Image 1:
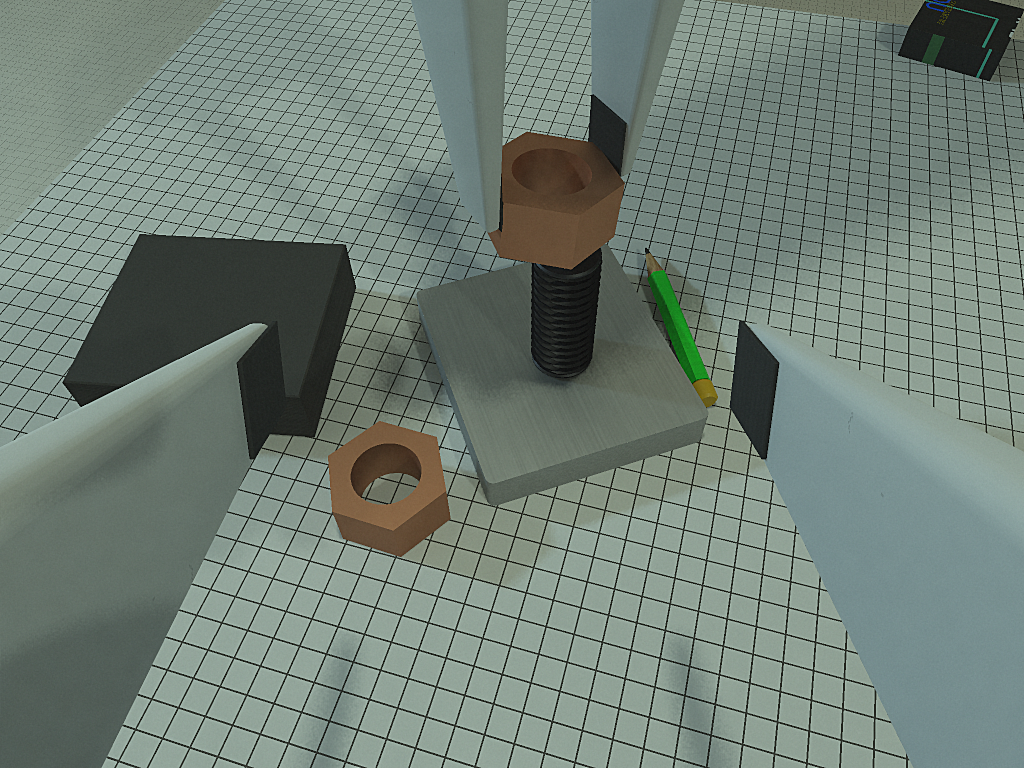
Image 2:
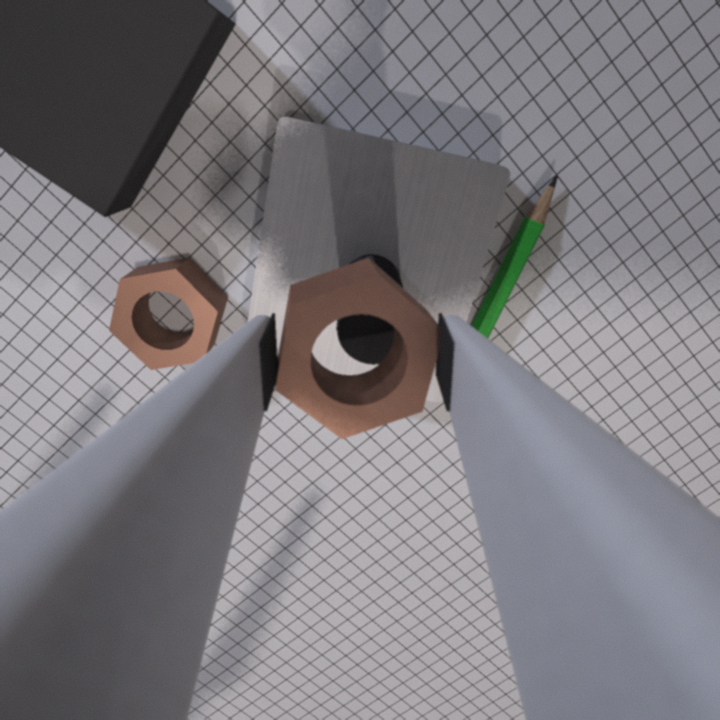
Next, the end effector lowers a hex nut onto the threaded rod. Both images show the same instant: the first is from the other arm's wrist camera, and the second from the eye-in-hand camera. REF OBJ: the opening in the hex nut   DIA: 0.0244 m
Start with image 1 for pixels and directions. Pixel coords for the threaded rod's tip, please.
(567, 251)
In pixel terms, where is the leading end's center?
(545, 225)
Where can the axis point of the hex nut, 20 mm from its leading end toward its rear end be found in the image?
(551, 172)
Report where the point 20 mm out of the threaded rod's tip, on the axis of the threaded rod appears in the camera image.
(569, 204)
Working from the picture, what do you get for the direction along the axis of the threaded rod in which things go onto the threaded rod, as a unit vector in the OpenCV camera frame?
[0.02, 0.60, 0.80]
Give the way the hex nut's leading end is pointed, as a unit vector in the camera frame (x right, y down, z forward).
[-0.06, 0.66, 0.75]
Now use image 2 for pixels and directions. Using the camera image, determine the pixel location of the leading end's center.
(351, 334)
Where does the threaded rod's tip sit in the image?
(374, 330)
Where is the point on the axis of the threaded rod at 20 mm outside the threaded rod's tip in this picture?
(376, 355)
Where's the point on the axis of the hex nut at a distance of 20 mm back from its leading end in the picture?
(359, 360)
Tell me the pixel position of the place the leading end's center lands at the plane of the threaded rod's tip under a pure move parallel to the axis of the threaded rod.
(351, 320)
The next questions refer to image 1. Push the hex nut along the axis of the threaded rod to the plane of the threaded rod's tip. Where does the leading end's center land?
(544, 253)
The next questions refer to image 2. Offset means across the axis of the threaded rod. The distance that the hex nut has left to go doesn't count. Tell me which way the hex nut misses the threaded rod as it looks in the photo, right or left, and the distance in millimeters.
Left, 7 millimeters
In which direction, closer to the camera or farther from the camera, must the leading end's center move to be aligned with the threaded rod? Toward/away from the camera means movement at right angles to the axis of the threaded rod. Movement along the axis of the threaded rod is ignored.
farther
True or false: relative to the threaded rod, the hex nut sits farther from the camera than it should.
False
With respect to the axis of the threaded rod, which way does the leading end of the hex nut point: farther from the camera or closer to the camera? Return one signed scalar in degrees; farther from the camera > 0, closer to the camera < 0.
1.1
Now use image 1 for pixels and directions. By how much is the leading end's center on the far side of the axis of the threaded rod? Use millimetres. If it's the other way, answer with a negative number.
-1
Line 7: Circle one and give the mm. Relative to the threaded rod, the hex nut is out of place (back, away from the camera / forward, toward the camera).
Forward, toward the camera, 1 mm
